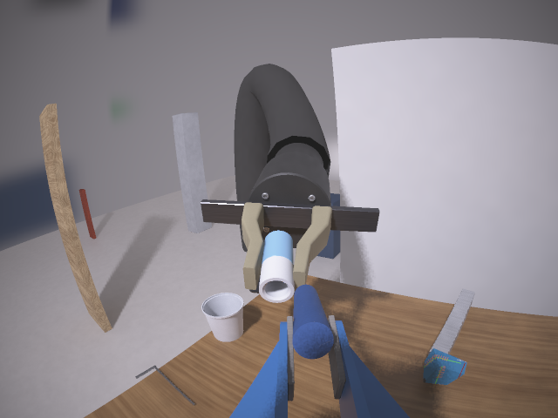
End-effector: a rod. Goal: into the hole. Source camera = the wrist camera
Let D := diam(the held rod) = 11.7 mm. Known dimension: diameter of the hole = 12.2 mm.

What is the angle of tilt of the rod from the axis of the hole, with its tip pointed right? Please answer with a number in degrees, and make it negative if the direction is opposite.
1.1
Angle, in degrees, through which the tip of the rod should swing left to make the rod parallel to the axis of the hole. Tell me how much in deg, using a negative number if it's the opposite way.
1.1
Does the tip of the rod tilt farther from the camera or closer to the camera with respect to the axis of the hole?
farther
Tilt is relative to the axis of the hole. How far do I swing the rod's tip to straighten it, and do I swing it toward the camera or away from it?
33.0°, toward the camera
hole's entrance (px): [276, 290]
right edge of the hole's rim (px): [288, 290]
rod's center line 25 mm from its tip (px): [307, 308]
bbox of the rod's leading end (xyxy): [294, 284, 317, 306]
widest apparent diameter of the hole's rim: 24 px
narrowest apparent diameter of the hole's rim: 17 px
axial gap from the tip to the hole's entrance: 4.1 mm
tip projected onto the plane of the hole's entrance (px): [305, 290]
